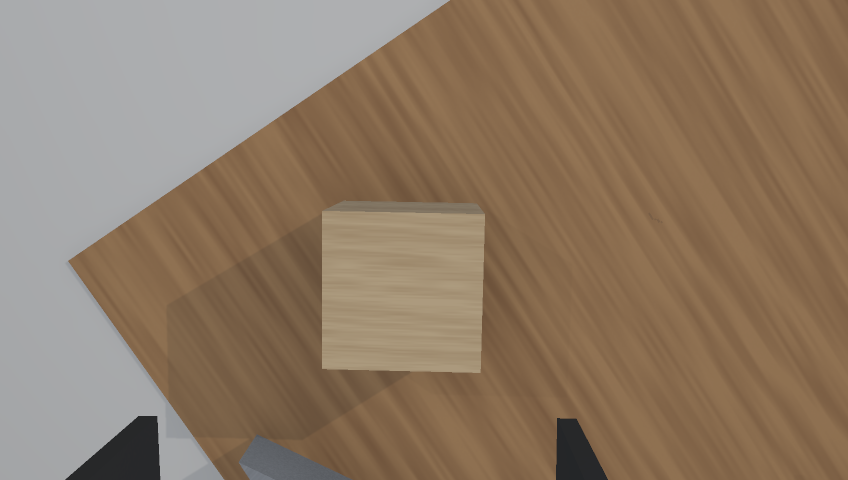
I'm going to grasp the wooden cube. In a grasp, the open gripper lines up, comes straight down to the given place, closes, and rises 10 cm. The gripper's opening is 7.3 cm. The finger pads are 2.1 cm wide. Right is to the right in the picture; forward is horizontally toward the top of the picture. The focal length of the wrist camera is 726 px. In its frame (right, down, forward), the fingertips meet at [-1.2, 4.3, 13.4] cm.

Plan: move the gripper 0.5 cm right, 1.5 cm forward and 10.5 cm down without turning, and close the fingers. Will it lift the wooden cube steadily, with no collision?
Yes
